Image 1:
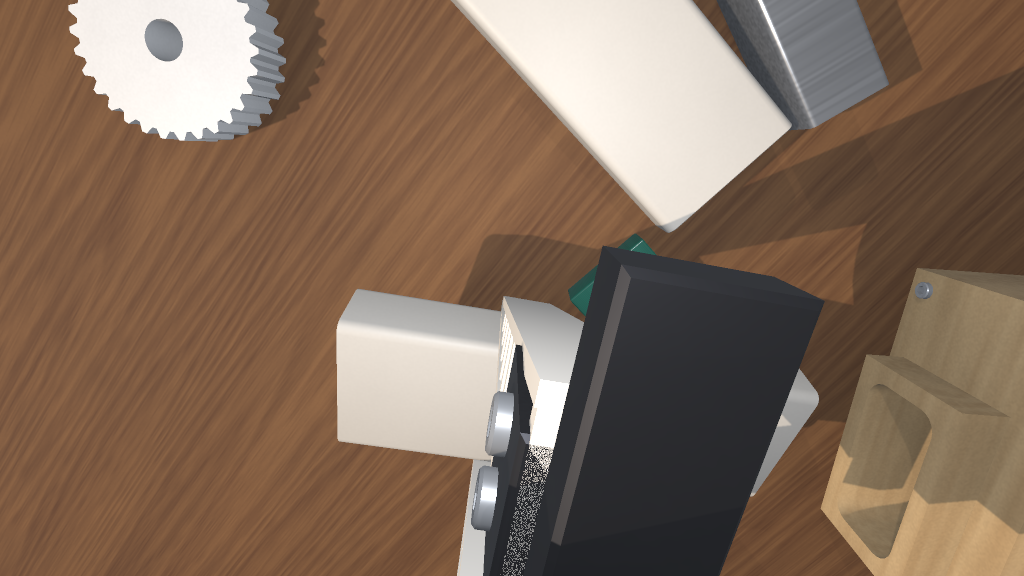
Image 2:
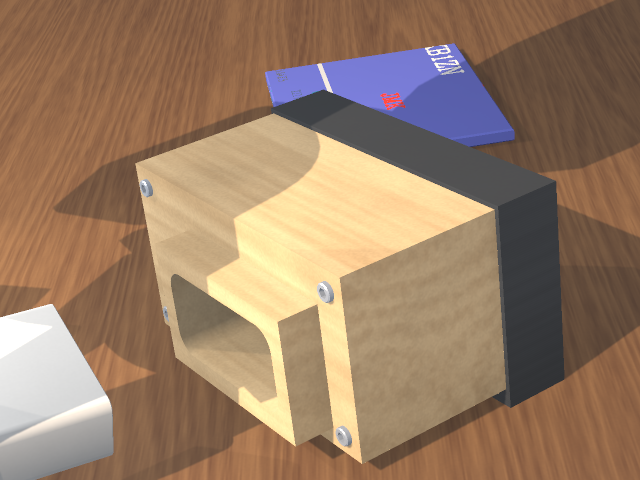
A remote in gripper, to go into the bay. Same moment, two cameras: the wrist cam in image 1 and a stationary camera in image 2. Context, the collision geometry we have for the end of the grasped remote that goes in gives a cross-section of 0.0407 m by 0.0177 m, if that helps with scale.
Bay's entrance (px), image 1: [878, 469]
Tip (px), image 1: [769, 428]
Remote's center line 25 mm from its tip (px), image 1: [685, 416]
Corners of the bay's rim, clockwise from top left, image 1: [873, 377], [937, 420], [884, 568], [833, 506]
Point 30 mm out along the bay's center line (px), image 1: [773, 460]
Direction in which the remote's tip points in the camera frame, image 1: [0.98, 0.16, 0.08]
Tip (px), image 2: [81, 377]
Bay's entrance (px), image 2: [222, 341]
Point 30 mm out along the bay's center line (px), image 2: [114, 388]
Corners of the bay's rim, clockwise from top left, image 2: [167, 268], [267, 333], [280, 419], [182, 347]
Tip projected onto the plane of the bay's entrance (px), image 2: [200, 325]
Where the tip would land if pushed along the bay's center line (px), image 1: [889, 437]
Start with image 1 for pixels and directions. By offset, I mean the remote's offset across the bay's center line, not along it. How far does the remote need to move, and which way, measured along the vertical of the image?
8.8 mm toward the bottom
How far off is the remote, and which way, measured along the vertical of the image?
8.8 mm toward the top
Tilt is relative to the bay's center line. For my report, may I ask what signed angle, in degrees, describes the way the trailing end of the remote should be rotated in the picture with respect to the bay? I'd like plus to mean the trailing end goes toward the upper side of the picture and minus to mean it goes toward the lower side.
-3°
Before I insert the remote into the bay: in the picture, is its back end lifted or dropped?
Lifted
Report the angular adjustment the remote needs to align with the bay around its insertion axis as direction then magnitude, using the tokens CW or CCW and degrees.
CCW 15
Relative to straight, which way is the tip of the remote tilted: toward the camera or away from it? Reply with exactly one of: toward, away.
away
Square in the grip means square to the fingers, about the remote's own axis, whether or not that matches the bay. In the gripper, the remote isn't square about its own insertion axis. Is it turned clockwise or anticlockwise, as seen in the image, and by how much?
clockwise, 15°
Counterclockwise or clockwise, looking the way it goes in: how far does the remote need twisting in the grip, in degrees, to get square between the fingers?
counterclockwise, 15 degrees
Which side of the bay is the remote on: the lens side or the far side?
the lens side
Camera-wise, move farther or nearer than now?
Farther
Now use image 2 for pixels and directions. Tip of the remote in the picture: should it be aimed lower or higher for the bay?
higher
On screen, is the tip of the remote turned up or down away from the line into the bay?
down
